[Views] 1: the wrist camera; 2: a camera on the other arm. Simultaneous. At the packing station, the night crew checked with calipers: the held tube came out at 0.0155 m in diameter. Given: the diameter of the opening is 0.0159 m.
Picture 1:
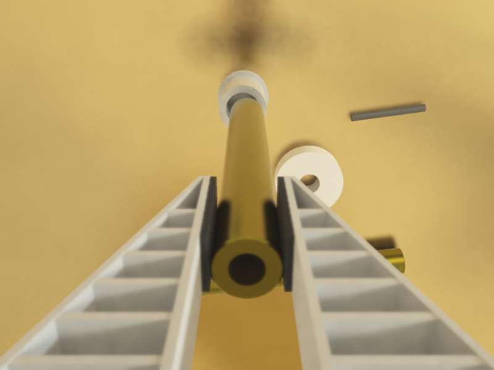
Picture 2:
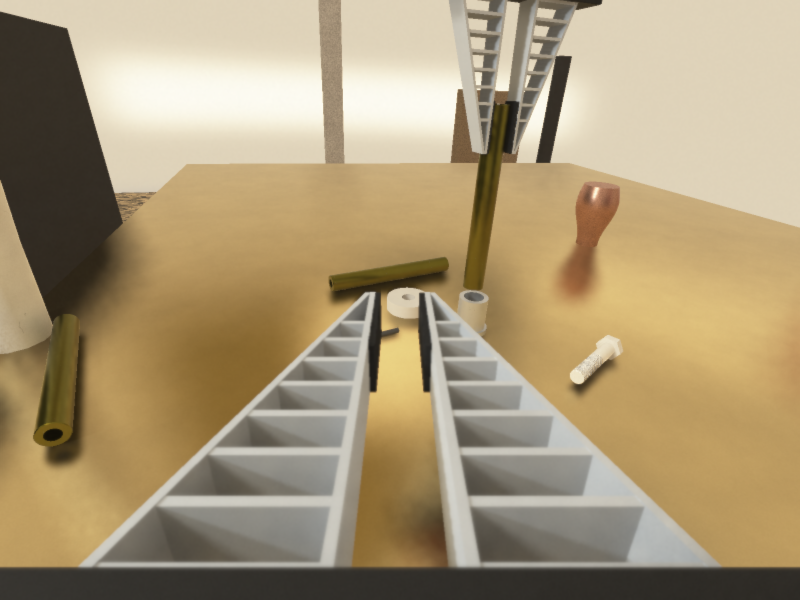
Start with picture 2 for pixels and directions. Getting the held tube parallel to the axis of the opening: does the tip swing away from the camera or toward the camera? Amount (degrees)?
0°
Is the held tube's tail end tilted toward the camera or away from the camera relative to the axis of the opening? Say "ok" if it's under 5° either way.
ok
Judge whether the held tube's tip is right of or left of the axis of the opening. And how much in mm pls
1.9 mm left
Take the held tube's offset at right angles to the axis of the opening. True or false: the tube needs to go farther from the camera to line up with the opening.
True
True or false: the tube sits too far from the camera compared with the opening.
False
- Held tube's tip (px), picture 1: (247, 114)
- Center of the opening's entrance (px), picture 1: (242, 109)
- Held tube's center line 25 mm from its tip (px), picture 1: (247, 130)
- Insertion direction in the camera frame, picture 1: [0.00, -0.39, 0.92]
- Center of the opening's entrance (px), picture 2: (473, 296)
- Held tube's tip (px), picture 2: (473, 286)
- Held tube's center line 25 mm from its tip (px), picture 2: (477, 256)
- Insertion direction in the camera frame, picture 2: [-0.04, 0.88, 0.47]
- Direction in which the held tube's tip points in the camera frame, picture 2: [-0.04, 0.88, 0.47]
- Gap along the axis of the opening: 9.3 mm
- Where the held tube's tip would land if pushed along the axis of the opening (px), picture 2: (471, 296)
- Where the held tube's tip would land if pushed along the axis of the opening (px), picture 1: (247, 109)
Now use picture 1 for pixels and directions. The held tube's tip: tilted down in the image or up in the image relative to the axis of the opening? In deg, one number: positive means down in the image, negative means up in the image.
0
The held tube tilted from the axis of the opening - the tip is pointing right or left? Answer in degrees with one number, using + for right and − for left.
0
